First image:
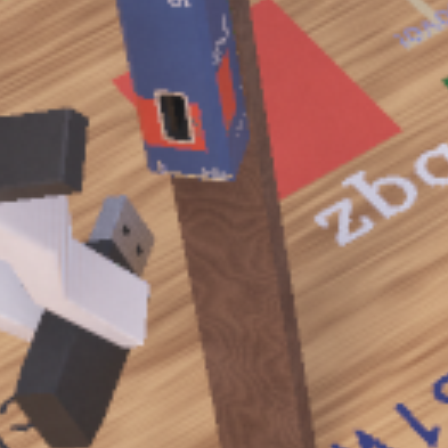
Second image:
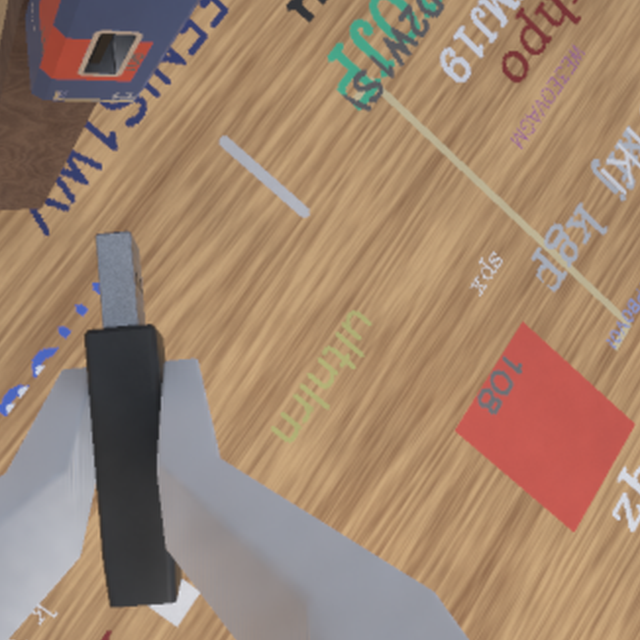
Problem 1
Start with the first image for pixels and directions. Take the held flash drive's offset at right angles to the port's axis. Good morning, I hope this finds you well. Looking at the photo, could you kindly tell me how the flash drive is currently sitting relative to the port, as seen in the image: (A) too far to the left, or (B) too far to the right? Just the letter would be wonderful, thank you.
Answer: A

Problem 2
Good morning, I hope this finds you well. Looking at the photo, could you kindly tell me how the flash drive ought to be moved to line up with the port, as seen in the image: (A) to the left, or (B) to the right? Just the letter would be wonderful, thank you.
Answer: B

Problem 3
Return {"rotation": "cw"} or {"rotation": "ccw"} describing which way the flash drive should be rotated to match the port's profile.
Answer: {"rotation": "cw"}
